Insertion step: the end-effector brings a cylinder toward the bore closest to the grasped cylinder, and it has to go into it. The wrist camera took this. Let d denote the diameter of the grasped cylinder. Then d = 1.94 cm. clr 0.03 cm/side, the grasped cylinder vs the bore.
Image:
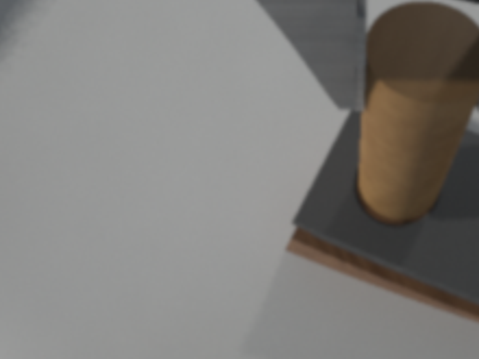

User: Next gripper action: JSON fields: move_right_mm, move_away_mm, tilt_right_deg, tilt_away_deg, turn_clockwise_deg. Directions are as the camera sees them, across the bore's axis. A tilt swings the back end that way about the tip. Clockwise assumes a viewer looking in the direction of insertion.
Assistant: {"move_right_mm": -0.2, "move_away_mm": 0.1, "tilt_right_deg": 0, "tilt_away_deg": 0, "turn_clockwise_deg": 0}
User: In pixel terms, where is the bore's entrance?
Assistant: (397, 185)
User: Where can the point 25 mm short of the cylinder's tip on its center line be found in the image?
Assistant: (411, 130)
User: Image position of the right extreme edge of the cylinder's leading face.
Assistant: (439, 189)
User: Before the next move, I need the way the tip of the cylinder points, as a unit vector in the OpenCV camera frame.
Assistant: [0.01, 0.48, 0.88]
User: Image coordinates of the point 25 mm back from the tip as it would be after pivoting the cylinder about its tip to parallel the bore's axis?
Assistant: (411, 130)
